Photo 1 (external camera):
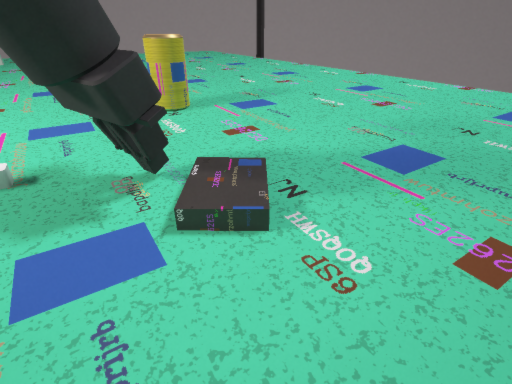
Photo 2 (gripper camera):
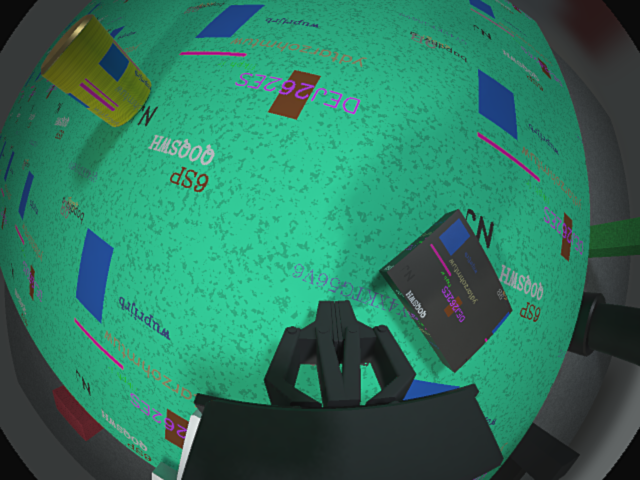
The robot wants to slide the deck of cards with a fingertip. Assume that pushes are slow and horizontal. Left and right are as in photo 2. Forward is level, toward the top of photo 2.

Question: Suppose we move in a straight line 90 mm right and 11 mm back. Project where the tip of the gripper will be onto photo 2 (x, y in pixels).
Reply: [457, 319]

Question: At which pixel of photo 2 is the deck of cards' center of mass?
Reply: [454, 293]

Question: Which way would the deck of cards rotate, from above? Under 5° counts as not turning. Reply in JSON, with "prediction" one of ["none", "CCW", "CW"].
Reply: {"prediction": "CCW"}

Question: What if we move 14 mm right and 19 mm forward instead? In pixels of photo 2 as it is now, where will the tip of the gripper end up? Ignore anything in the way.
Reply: [356, 283]
